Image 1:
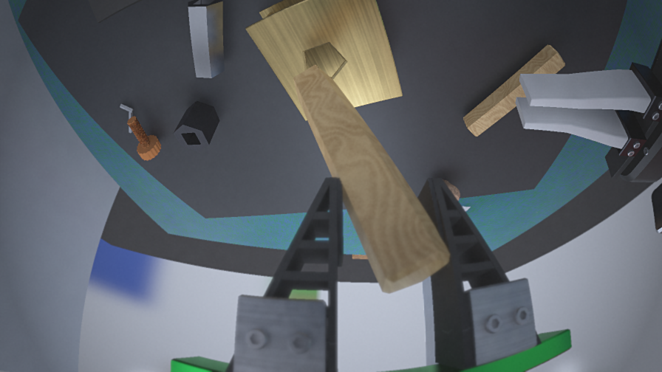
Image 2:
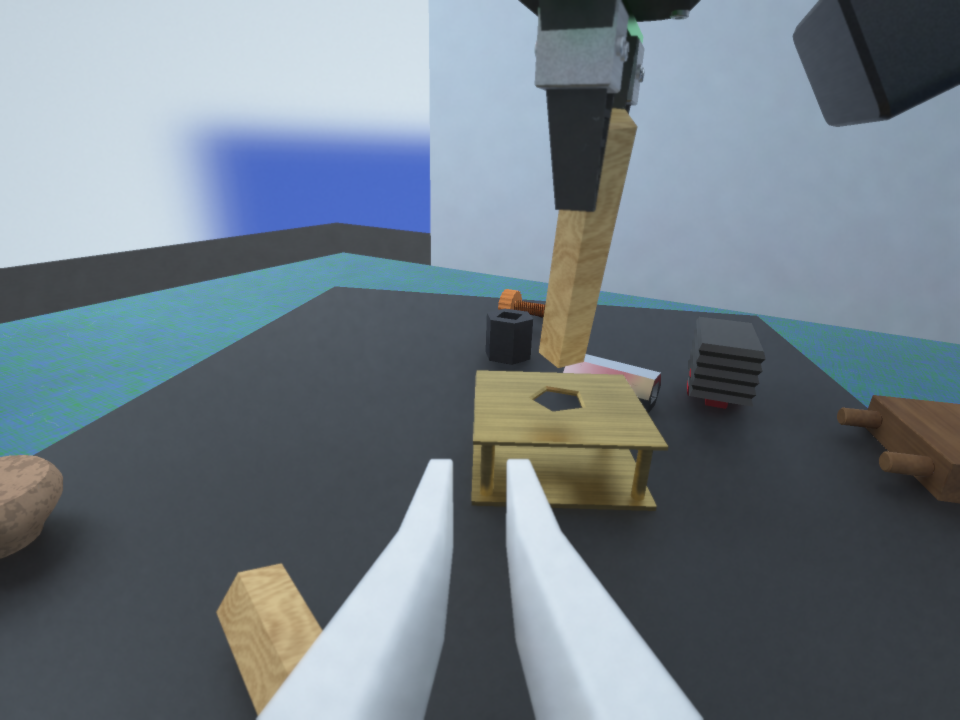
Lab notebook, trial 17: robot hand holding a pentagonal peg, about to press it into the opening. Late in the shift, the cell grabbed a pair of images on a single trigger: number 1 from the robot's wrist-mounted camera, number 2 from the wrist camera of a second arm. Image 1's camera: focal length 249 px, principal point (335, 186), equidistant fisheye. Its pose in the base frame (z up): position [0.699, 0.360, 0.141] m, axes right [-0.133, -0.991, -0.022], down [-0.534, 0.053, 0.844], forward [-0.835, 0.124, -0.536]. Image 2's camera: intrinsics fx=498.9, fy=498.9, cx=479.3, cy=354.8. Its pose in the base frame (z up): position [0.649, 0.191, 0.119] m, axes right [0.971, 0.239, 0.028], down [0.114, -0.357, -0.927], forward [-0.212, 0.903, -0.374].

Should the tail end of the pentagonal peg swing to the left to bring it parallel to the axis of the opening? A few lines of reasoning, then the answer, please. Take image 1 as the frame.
Leading end at (311, 82)
50 mm back along its center line: (351, 152)
If it were straight, that would be at (298, 172)
The difference has a component of 49.9 px to the right
At about 3.24 px/mm, that's 49.9 / 3.24 = 15.4 mm
Its tail end leans asin(15.4 / 50) = 18° that way, so its leading end points to the left
Answer: yes

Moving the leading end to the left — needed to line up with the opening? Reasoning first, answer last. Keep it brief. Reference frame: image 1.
Leading end at (311, 82), opening at (323, 62)
Gap along the axis ≈ 17.5 mm
Pushed straight in, it lands at (314, 64)
Its miss has a component of 8.1 px to the left
Scale that way ≈ 1.99 px/mm
Offset = 8.1 / 1.99 = 4.1 mm
Answer: no

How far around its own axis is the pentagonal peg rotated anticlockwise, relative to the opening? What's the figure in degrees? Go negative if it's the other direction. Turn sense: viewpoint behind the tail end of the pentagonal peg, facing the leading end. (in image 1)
3

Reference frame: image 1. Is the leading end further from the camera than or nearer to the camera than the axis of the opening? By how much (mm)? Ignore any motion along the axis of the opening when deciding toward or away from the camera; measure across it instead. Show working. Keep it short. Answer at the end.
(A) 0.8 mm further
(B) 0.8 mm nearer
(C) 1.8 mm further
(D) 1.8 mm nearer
Image 1: leading end at (311, 82), opening at (323, 62)
Image 2: leading end at (561, 354), opening at (558, 398)
Let g be the gap along the axis, d the offset away from image 1's camera, and s the offset to the right in image 1
s ≈ -4.1 mm
In image 1 it looks 10.0 mm out along the axis: 0.49 g + 0.87 d + 0.03 s = 10.0
In image 2 it looks 17.7 mm out along the axis: 0.9 g + 0.15 d - 0.41 s = 17.7
Solving: g = 17.5 mm, d = 1.8 mm
Answer: C

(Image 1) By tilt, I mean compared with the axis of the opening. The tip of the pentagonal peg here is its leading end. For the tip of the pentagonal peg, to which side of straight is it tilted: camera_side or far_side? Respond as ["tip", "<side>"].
["tip", "far_side"]
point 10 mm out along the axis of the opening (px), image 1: (322, 72)
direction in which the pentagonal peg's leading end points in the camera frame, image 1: [-0.31, -0.72, 0.61]
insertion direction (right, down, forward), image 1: [0.02, -0.84, 0.54]
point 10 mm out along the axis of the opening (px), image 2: (560, 376)
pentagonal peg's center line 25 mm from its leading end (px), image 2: (571, 304)
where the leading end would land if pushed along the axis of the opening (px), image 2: (558, 393)
